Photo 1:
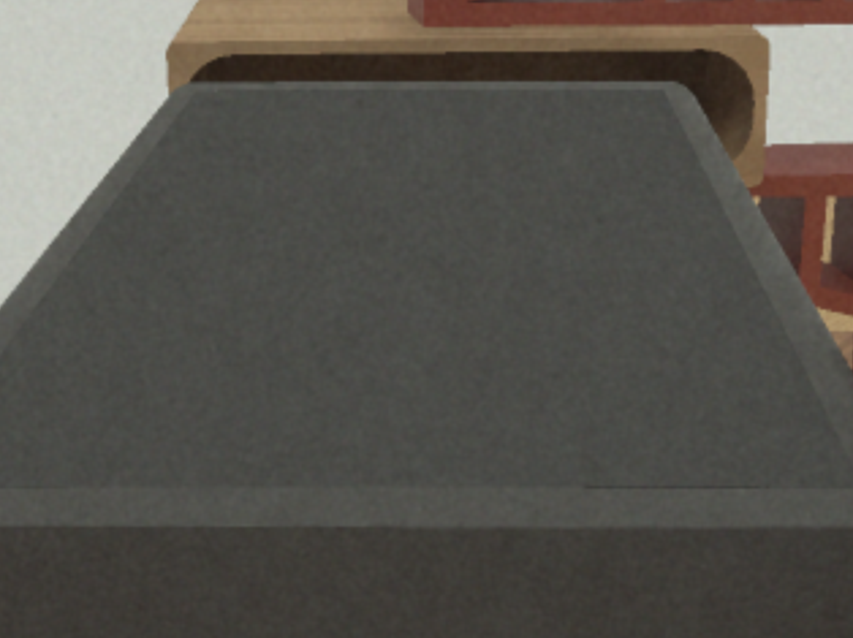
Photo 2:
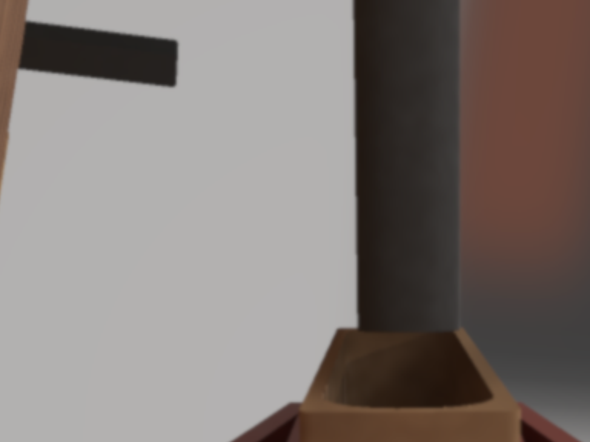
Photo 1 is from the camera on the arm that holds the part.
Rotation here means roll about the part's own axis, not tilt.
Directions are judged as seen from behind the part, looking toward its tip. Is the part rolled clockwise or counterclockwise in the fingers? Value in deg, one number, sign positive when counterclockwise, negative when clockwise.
0.0
